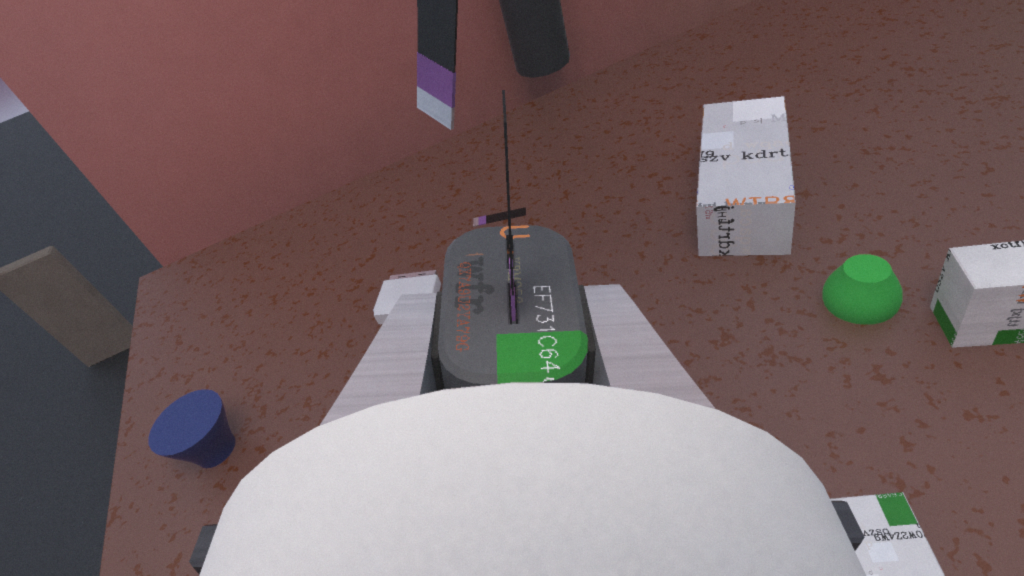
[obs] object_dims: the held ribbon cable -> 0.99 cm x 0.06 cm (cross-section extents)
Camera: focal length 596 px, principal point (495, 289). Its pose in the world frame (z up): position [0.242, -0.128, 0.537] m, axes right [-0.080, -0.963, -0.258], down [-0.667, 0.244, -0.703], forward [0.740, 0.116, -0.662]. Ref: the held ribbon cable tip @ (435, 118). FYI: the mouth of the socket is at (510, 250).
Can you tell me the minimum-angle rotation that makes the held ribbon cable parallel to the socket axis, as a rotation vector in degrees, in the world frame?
[-8, 1, 0]

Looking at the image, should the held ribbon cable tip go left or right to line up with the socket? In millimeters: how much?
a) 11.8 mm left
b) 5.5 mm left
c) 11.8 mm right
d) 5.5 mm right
c

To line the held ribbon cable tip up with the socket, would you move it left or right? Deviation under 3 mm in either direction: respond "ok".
right

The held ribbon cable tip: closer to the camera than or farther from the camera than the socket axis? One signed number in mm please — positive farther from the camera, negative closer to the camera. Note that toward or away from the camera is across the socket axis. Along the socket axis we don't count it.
8.2

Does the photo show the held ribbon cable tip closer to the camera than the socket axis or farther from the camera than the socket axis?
farther

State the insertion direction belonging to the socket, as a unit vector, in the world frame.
[0.00, 0.21, -0.98]

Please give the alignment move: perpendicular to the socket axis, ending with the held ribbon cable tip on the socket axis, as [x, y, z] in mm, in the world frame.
[-8.3, -11.4, -2.4]

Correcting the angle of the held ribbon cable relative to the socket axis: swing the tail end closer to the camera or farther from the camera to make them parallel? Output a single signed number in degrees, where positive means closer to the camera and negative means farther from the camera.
-1

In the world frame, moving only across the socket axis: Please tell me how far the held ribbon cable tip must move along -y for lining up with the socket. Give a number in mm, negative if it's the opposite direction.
11.4

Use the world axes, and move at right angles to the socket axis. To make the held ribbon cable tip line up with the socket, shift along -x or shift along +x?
-x

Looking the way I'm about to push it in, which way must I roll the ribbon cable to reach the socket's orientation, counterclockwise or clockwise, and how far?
Clockwise, 40°.

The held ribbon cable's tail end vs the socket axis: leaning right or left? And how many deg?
8° right
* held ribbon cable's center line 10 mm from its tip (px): (436, 62)
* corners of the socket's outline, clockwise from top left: (505, 233), (512, 233), (514, 267), (507, 268)
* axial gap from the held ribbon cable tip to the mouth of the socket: 24.7 mm
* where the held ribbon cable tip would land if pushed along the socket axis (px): (449, 230)
